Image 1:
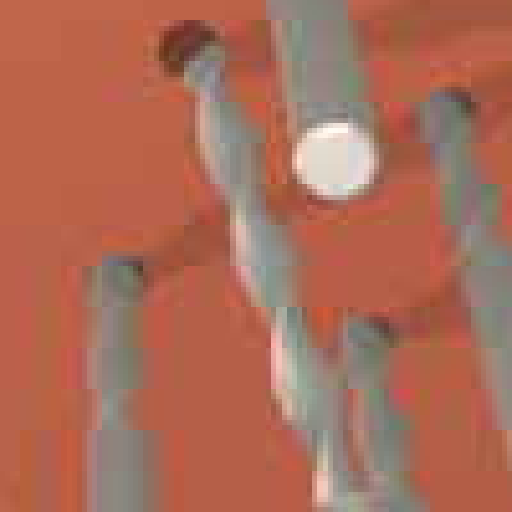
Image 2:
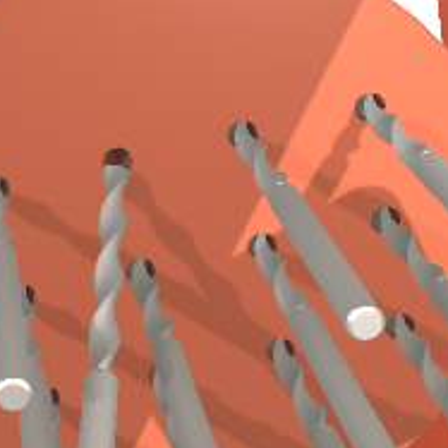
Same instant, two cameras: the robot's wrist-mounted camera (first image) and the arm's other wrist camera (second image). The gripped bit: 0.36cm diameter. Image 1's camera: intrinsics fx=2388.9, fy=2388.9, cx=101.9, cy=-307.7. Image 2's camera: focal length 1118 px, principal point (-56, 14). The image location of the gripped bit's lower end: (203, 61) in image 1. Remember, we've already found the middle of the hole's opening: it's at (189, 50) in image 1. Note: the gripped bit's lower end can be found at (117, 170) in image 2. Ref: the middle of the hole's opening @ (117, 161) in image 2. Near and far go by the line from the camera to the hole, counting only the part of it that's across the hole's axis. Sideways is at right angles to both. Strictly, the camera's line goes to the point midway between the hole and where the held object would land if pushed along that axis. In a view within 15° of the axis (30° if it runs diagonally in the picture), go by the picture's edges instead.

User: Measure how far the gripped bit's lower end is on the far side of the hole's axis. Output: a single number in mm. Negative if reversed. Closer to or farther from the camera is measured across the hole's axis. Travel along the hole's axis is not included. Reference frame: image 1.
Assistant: 1

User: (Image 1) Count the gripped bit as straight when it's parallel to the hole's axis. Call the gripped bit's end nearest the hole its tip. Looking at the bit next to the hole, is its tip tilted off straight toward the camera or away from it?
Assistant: Its tip is tilted off toward the camera.

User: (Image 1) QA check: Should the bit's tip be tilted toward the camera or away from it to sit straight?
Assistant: The tip should be tilted 19° away from the camera.
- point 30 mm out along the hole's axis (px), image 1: (211, 314)
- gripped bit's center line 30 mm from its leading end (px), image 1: (334, 466)
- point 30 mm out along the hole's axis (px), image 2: (159, 280)
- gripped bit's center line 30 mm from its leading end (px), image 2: (103, 358)
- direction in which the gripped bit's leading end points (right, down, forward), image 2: [0.18, -0.57, 0.81]
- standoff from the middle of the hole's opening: 0 mm
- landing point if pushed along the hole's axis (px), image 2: (116, 168)
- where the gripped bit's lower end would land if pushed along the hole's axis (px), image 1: (203, 58)

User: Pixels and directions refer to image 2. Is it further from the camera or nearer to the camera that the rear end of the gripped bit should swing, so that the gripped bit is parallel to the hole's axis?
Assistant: nearer

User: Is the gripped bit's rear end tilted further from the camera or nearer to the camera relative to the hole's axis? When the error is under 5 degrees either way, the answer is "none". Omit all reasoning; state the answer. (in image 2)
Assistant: further

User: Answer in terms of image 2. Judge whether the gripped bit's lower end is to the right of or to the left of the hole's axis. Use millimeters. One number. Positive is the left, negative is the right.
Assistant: 0
